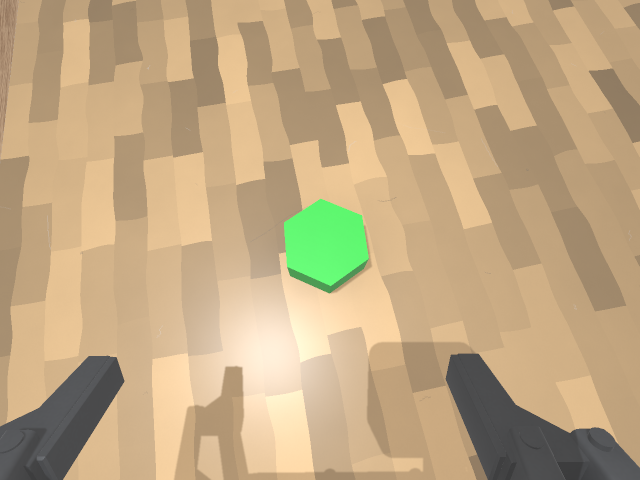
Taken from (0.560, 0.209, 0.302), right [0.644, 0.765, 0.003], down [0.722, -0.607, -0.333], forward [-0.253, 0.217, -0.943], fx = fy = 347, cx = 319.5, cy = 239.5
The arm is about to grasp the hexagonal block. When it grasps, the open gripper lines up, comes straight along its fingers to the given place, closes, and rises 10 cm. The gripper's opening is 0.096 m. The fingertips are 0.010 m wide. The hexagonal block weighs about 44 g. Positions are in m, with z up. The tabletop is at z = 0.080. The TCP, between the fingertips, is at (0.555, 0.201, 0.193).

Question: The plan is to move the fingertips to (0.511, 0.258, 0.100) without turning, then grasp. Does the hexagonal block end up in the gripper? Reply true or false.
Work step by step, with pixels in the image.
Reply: Open fingertips: (249, 244) and (405, 243)
Their height above the table: 0.020 m
Way in: clear.
The fingers overlap it by 0.010 m from their tips.
Width at the pads: 0.049 m
Once gripped, the pads press on it about 5° from head-on.
Weight: about 44 g
Center of mass: (325, 246)
The pads can hold that.
Answer: true

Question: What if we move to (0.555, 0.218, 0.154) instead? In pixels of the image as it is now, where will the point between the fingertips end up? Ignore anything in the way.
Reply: (327, 336)

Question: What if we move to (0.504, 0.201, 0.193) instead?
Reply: (190, 243)

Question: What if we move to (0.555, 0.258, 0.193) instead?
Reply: (420, 248)

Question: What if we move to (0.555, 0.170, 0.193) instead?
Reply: (197, 443)

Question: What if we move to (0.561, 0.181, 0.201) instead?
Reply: (235, 440)

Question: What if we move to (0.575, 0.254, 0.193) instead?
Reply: (457, 303)

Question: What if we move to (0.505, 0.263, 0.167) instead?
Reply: (332, 178)

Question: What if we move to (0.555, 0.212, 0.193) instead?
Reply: (315, 340)
